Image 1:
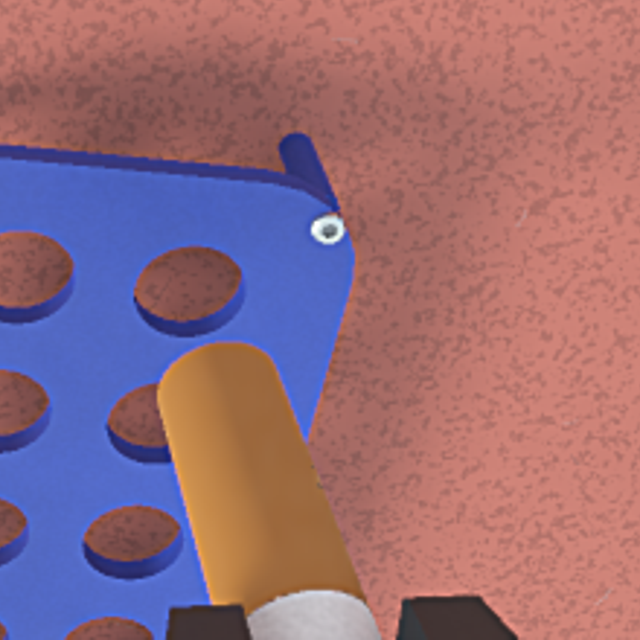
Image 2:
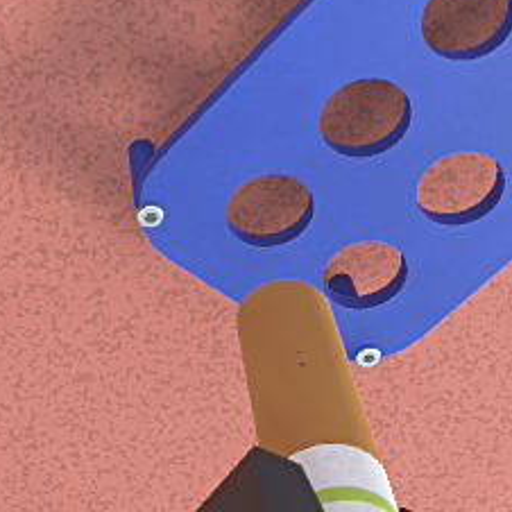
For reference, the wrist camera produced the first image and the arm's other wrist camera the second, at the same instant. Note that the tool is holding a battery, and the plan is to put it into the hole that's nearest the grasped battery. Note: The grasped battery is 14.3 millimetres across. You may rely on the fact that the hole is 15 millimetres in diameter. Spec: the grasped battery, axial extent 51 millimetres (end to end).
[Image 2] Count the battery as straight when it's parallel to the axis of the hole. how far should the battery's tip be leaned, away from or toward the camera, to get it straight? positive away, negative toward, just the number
-6°
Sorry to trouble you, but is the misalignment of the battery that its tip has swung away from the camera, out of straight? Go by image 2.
Yes
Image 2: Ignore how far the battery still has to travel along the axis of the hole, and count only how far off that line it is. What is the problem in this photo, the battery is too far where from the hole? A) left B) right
A
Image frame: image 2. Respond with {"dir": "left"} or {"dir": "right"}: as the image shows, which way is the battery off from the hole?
{"dir": "left"}
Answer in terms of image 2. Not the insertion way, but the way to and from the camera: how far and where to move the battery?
3 mm closer to the camera
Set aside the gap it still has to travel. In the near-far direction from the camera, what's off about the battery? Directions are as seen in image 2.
It's too far from the camera.
